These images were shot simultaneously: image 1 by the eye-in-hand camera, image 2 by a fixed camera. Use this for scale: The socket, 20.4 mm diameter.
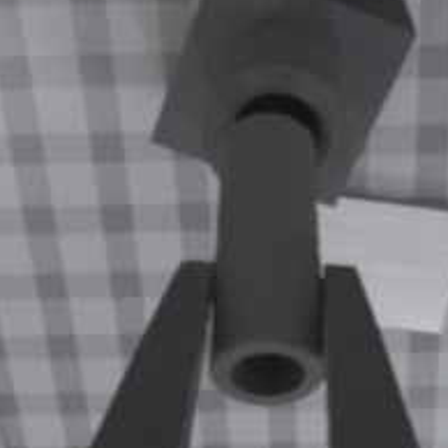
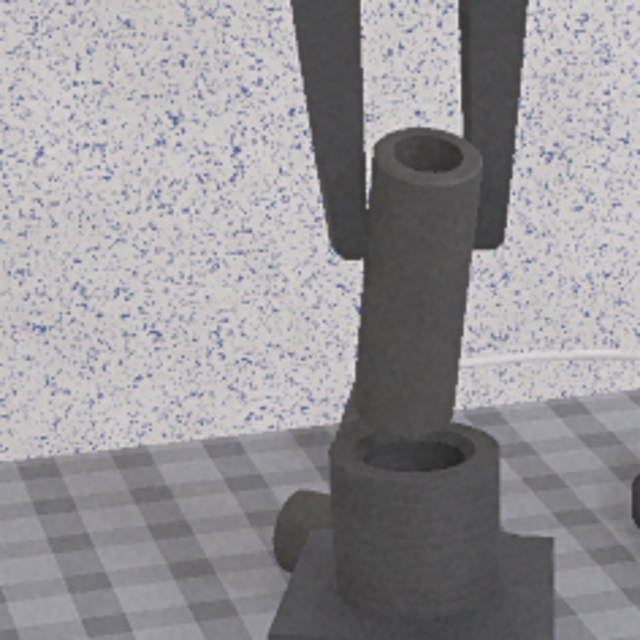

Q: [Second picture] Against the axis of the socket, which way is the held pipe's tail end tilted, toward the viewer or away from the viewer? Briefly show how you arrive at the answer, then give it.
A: If it were straight, the held pipe would be seen about 70° from end-on
It's seen about 54° from end-on
Its tail end leans 70 - 54 = 16° toward the viewer, so its leading end points away from the viewer
So: toward
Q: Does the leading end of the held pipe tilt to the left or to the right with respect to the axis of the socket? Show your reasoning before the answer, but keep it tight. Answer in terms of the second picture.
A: Leading end at [403, 405]
50 mm back along its center line: [424, 188]
If it were straight, that would be at [397, 157]
The difference has a component of 26.1 px to the right
At about 5.37 px/mm, that's 26.1 / 5.37 = 4.9 mm
Its tail end leans asin(4.9 / 50) = 6° that way, so its leading end points to the left
So: left
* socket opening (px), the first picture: [276, 138]
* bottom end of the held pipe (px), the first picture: [267, 149]
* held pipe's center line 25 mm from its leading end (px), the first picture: [267, 235]
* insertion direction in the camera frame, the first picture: [0.01, -0.46, 0.89]
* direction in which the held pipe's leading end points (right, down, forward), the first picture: [-0.02, -0.70, 0.72]
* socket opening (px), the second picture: [414, 449]
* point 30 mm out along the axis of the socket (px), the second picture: [411, 305]
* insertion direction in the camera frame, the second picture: [-0.03, 0.90, 0.43]
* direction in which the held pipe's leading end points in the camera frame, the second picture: [-0.15, 0.75, 0.65]
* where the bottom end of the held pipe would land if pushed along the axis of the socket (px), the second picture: [404, 447]
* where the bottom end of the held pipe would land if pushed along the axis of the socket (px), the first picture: [269, 132]
